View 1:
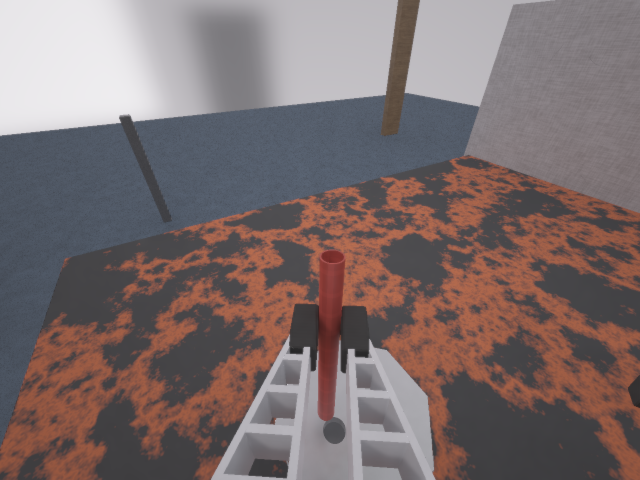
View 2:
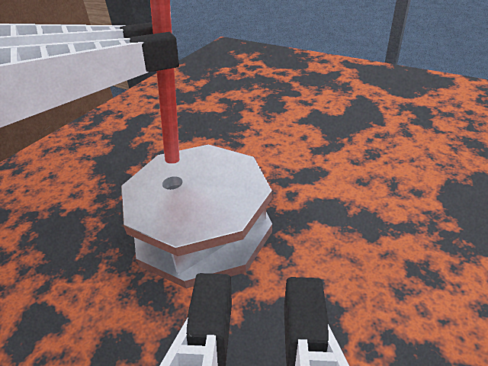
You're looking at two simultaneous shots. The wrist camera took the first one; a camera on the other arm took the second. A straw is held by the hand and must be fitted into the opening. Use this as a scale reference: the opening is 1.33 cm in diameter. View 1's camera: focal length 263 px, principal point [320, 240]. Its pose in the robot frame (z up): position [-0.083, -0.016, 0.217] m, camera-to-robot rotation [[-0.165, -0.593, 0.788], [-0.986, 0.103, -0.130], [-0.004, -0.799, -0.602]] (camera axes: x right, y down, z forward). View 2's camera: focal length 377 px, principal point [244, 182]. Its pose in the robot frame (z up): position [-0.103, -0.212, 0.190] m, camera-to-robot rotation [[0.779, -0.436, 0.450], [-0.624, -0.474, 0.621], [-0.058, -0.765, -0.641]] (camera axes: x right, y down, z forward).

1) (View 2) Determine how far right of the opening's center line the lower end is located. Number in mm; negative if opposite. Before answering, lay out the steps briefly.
Lower end at [172, 159], opening at [172, 182]
Gap along the axis ≈ 13.8 mm
Pushed straight in, it lands at [176, 176]
Its miss has a component of 5.0 px right
Scale that way ≈ 1.56 px/mm
Offset = 5.0 / 1.56 = 3.2 mm
Answer: 3.2

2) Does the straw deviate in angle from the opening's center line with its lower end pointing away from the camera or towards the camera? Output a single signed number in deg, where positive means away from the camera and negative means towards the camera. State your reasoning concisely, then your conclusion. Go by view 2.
Lower end at [172, 159]
50 mm back along its center line: [166, 84]
If it were straight, that would be at [155, 85]
The difference has a component of 0.5 px away from the camera
At about 0.77 px/mm, that's 0.5 / 0.77 = 0.6 mm
Its rear end leans asin(0.6 / 50) = 1° that way, so its lower end points towards the camera
Answer: -1

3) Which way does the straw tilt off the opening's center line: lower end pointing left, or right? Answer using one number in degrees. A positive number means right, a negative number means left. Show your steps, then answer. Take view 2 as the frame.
Lower end at [172, 159]
50 mm back along its center line: [166, 84]
If it were straight, that would be at [155, 85]
The difference has a component of 10.8 px right
At about 1.84 px/mm, that's 10.8 / 1.84 = 5.9 mm
Its rear end leans asin(5.9 / 50) = 7° that way, so its lower end points left
Answer: -7

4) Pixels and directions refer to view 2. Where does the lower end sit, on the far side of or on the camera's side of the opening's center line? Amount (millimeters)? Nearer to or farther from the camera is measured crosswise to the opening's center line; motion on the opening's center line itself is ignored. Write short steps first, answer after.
View 2: lower end at [172, 159], opening at [172, 182]
View 1: lower end at [325, 411], opening at [334, 430]
Let g be the gap along the axis, d the offset away from view 2's camera, and s the offset to the right in view 2
s ≈ 3.2 mm
In view 2 it looks 14.4 mm out along the axis: 0.79 g + 0.62 d - 0.01 s = 14.4
In view 1 it looks -5.6 mm across the axis (right is positive): -1.0 d + 0.09 s = -5.6
Solving: g = 13.6 mm, d = 5.9 mm
Answer: Far side, 5.9 mm

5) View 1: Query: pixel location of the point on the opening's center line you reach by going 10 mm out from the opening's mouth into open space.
[335, 423]

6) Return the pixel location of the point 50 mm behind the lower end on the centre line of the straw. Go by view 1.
[328, 354]

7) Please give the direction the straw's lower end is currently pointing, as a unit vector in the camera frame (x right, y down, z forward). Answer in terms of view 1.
[-0.01, 0.86, 0.50]

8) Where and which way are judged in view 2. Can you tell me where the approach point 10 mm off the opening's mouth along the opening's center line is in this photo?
[169, 170]

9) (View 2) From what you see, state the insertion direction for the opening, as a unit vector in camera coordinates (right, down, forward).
[0.06, 0.77, 0.64]

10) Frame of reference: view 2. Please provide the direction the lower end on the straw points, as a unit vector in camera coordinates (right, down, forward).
[-0.05, 0.79, 0.61]

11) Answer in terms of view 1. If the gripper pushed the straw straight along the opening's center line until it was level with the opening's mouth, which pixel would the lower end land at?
[325, 421]

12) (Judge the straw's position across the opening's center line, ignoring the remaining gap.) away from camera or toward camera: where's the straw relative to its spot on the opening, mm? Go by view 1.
away from camera, 4.0 mm
